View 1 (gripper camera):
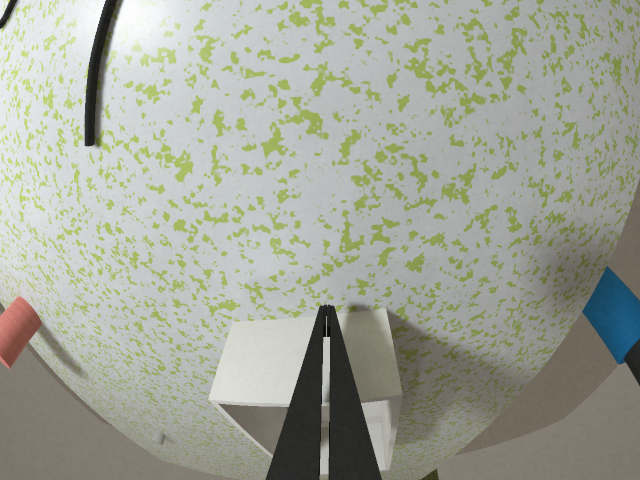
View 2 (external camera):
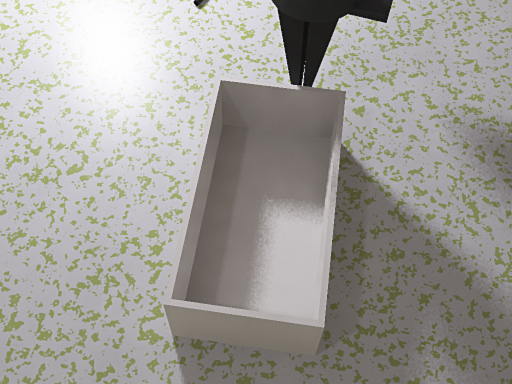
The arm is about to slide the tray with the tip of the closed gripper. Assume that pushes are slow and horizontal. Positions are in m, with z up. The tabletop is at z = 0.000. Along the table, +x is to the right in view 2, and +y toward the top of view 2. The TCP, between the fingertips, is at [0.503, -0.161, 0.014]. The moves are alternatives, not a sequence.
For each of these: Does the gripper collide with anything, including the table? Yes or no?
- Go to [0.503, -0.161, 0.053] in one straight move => No
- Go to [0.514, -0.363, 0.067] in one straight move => Yes
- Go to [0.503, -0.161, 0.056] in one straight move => No
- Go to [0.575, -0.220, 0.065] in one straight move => Yes
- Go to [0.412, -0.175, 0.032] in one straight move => Yes
